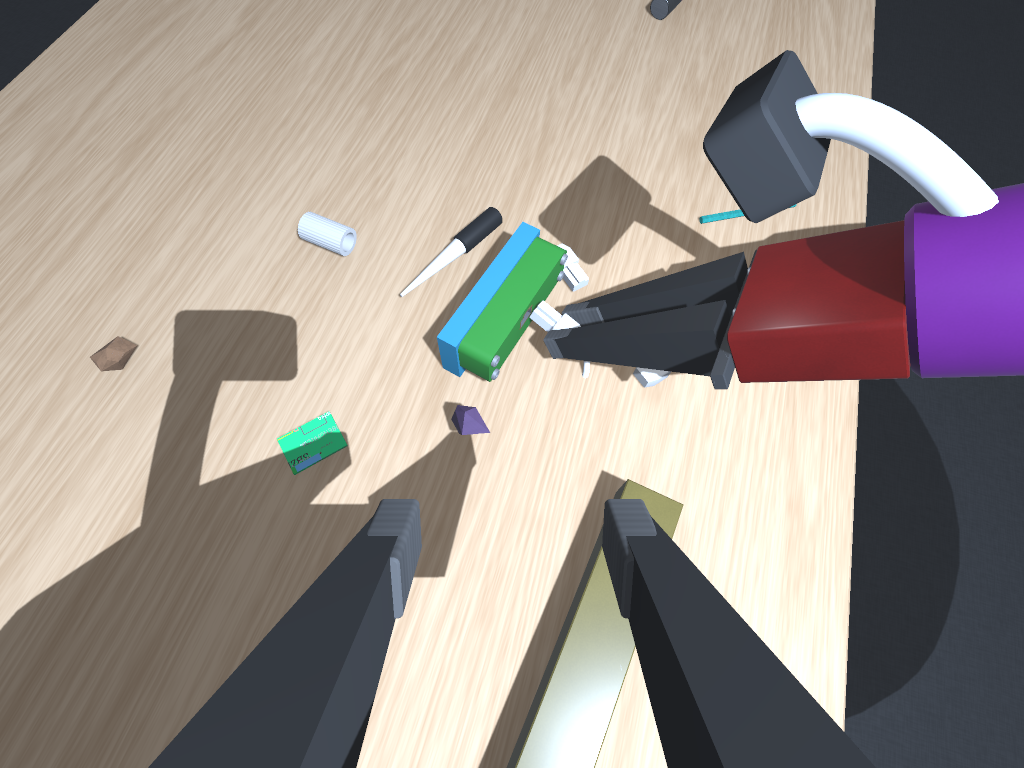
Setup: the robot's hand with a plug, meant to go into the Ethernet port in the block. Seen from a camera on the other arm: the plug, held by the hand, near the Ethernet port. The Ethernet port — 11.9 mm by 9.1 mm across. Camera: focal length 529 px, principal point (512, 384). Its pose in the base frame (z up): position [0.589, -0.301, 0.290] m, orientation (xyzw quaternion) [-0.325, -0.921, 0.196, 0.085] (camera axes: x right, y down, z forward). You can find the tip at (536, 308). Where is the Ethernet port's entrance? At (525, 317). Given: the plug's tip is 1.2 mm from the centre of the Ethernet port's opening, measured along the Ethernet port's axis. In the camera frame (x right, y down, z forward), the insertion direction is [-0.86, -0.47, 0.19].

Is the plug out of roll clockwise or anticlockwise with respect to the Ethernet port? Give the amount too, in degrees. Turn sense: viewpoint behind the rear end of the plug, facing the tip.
Clockwise, 14 degrees

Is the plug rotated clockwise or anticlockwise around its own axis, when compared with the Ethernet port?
Clockwise

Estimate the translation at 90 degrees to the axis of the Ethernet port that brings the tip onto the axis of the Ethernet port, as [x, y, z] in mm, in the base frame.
[10.0, 3.7, 4.0]

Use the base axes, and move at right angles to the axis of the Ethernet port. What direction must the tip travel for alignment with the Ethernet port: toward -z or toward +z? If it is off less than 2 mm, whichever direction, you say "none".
+z

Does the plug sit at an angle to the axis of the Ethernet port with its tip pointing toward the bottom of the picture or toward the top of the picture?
Up

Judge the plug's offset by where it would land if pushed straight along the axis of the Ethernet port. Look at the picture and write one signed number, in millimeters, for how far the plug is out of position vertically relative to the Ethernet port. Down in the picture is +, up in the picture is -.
-7.2 mm

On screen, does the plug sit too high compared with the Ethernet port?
Yes

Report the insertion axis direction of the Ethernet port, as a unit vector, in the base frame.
[0.35, -0.94, 0.00]

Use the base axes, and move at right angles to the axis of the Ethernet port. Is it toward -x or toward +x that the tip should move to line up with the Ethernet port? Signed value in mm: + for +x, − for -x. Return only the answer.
10.0

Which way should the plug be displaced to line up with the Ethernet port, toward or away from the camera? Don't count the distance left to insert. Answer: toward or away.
toward

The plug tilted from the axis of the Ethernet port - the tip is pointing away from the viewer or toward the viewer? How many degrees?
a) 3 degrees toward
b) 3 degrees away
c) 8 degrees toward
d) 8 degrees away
c

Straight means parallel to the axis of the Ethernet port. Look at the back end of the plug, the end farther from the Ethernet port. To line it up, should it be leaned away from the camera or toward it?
Toward it
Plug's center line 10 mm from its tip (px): (549, 319)
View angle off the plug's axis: 86 degrees
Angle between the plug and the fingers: 54 degrees
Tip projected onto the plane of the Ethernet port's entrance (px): (534, 307)
